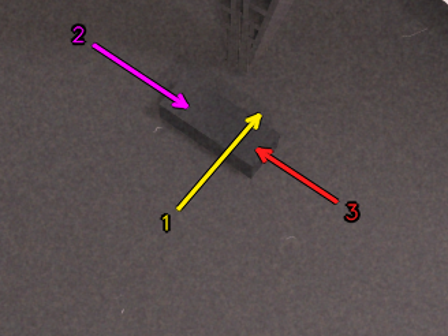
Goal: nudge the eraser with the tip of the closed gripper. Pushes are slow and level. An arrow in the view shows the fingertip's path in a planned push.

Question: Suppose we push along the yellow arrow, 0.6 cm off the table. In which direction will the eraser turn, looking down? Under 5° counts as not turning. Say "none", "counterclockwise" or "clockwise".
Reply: counterclockwise
